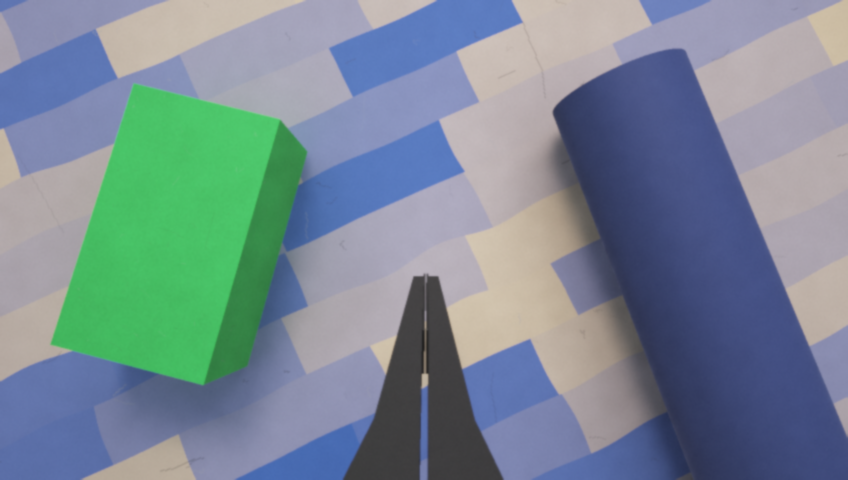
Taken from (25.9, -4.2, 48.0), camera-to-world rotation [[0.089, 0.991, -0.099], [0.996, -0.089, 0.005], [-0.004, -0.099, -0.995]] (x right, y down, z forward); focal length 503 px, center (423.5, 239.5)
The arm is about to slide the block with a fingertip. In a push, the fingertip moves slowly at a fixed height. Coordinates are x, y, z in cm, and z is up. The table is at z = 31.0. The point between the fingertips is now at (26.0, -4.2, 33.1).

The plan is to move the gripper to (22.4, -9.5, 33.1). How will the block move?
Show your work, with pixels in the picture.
The push goes from (425, 292) to (237, 188).
In the picture, it goes mostly left.
The center of mass is at (195, 236). Projected to the push's height, it's at (187, 234).
The push's line passes above the center of mass.
Pushing left, above the center of mass, turns it counterclockwise.
Answer: It slides, and turns counterclockwise by about 15° (seen from above).

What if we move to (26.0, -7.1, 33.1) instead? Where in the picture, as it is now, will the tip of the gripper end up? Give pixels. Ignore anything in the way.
(326, 301)

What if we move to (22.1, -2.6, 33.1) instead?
(467, 157)

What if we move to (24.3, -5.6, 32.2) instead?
(374, 241)
